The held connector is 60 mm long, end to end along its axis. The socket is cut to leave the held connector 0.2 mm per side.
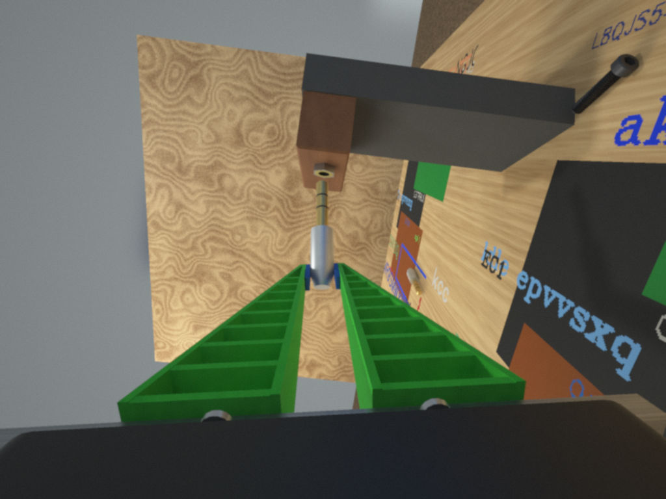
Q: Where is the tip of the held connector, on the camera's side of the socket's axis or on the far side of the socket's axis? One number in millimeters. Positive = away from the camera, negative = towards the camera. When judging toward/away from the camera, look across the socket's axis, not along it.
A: -12
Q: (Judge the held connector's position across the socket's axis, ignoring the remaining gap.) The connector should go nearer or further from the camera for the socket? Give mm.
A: Further, 12 mm.
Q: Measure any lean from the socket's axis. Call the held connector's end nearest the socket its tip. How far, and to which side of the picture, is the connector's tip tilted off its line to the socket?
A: 6° to the left
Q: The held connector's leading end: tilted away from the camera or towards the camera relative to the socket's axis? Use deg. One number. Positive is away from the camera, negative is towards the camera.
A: +17
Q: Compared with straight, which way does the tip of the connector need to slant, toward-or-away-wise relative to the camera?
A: Toward the camera
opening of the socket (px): (323, 173)
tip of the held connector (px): (322, 182)
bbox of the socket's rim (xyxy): [318, 171, 329, 176]
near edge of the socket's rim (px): (324, 171)
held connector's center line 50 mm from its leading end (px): (322, 266)
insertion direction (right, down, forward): [0.11, -0.99, 0.13]
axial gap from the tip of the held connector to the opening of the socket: 10 mm
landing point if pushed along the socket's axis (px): (324, 166)
